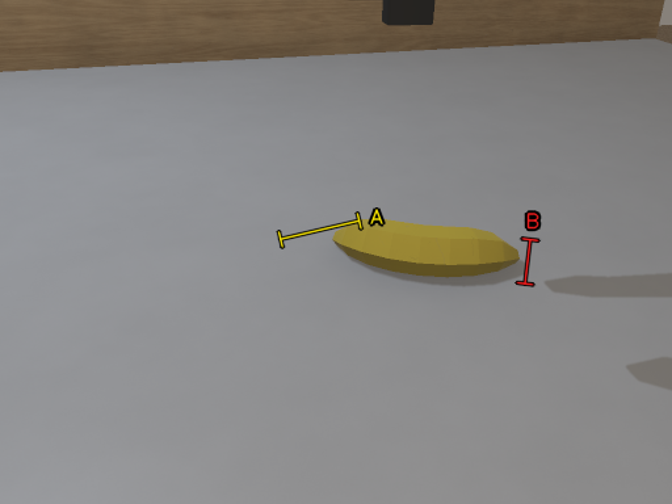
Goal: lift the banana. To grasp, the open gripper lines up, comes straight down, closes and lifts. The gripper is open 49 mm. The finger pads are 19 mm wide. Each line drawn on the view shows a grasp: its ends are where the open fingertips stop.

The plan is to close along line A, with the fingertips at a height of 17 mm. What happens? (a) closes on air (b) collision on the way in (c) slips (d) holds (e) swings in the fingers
b
